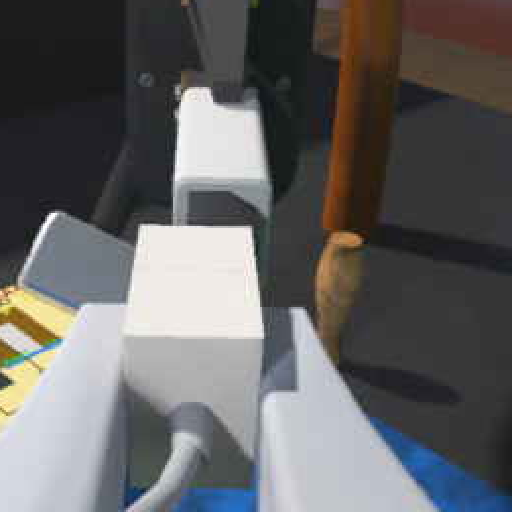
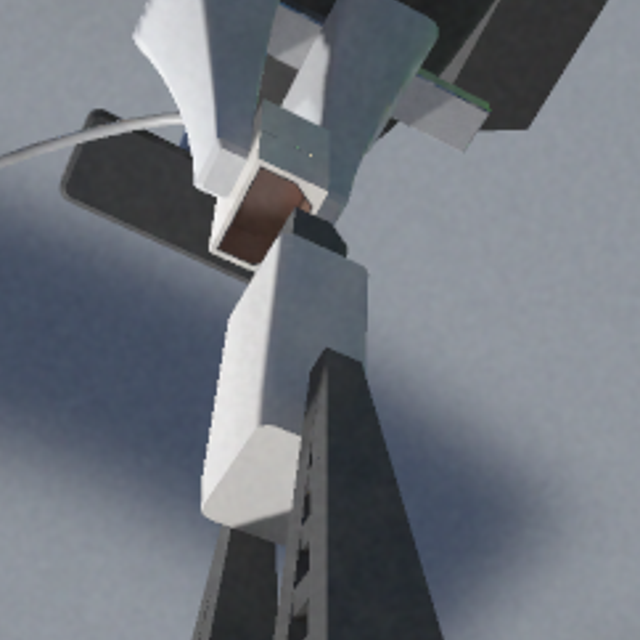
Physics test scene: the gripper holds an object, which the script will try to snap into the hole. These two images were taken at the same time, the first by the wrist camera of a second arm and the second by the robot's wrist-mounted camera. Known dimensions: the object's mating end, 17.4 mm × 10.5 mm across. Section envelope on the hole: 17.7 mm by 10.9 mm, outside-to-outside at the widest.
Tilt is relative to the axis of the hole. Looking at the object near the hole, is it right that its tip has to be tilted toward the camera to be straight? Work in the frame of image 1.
Yes
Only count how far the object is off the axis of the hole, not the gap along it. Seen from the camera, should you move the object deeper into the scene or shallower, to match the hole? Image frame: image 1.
Shallower
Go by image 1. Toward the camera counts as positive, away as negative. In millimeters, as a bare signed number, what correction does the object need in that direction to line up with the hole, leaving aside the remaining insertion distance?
5.9
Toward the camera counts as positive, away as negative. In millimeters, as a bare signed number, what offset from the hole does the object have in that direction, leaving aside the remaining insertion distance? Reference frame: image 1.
-5.9
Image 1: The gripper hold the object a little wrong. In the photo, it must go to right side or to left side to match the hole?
Left side
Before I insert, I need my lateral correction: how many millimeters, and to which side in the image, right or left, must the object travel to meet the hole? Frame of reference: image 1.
3.8 mm, left
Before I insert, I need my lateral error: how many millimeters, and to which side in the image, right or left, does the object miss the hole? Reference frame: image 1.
3.8 mm, right
